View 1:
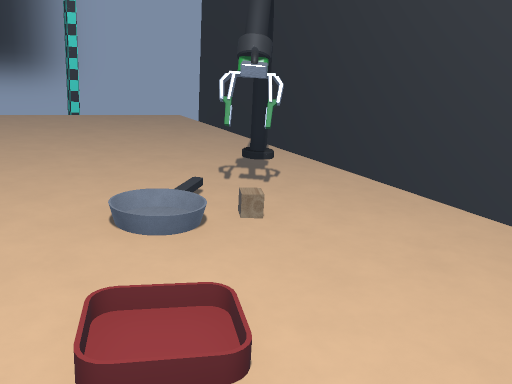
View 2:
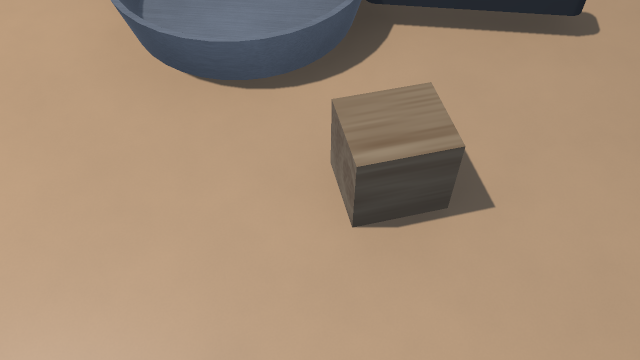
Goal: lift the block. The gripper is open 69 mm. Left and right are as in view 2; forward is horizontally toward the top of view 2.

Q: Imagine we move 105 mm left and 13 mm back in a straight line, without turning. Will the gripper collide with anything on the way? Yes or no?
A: No
